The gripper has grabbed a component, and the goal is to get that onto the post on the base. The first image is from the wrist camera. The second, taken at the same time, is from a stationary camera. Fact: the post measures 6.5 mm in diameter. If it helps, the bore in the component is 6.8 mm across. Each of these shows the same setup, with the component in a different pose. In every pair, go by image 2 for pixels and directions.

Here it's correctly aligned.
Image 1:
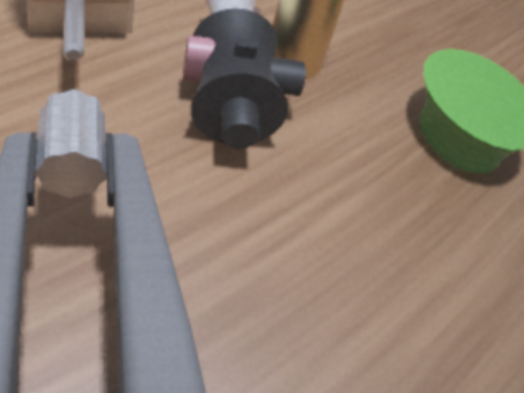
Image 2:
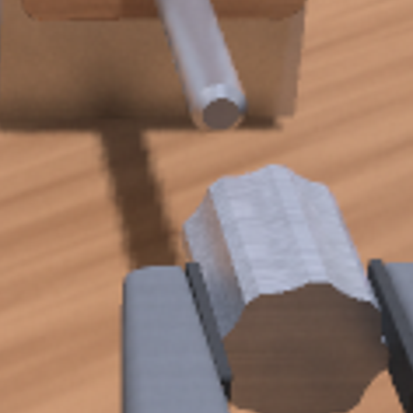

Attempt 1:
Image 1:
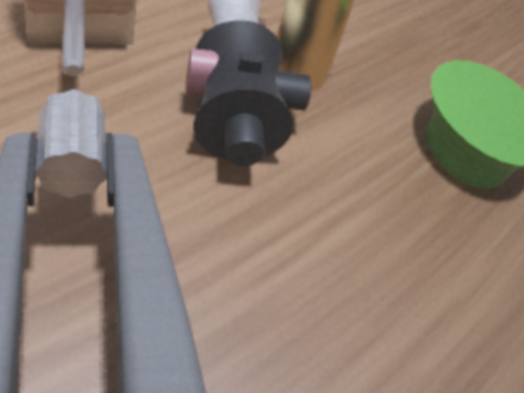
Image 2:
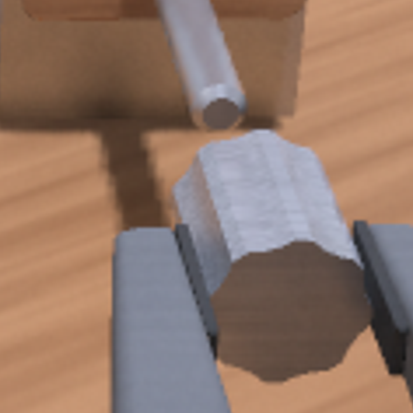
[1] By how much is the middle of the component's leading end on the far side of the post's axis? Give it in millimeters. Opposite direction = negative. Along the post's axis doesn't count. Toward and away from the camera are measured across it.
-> 0.1
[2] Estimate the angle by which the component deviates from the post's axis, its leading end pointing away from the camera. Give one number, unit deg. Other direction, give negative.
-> 0
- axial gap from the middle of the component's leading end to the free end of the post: 17.3 mm

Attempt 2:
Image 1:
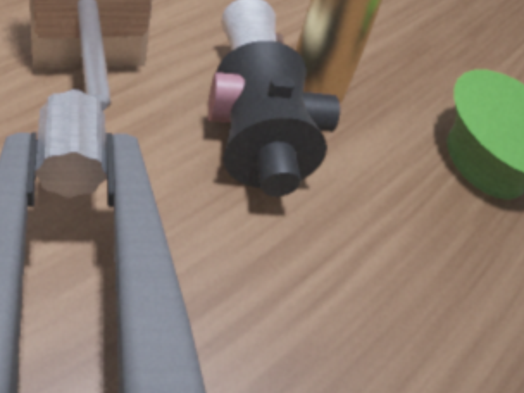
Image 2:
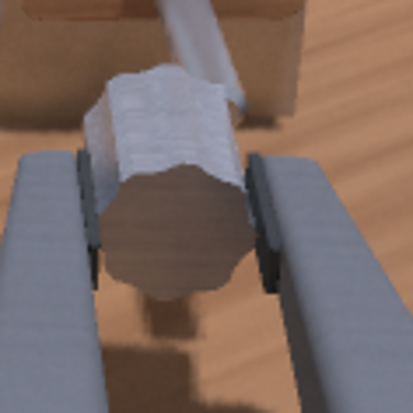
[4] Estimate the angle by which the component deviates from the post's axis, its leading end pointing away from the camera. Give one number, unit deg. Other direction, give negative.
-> 1
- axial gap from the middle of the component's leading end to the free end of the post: 0.7 mm

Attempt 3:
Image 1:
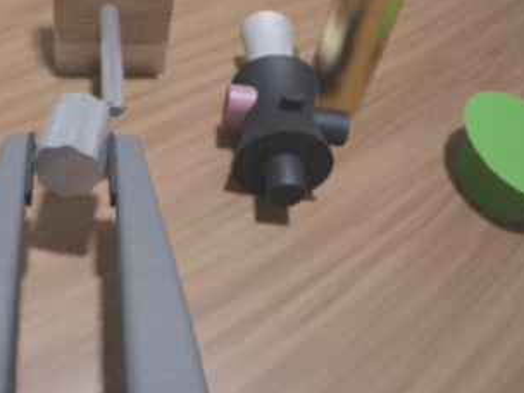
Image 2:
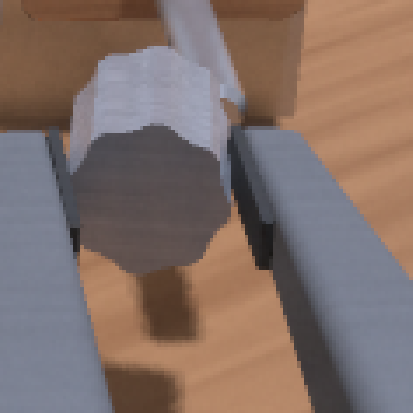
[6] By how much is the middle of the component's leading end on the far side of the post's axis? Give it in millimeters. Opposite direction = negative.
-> -5.7
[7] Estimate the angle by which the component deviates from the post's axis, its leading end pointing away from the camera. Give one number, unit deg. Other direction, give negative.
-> 9
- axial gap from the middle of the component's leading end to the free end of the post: 5.1 mm

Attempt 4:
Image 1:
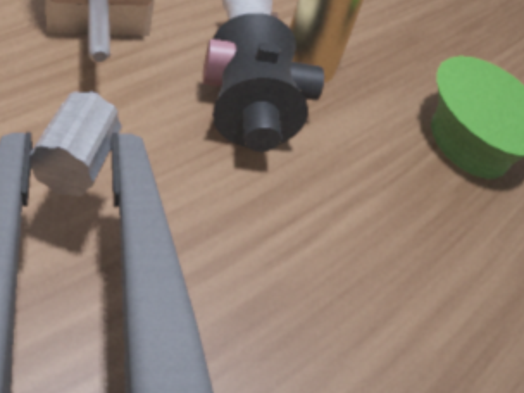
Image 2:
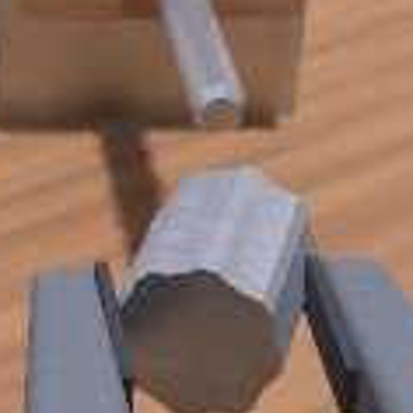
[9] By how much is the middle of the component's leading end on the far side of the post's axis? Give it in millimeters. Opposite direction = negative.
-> -1.0
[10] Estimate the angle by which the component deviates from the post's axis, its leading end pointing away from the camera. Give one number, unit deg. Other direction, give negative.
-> 10
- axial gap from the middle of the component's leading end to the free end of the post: 25.3 mm
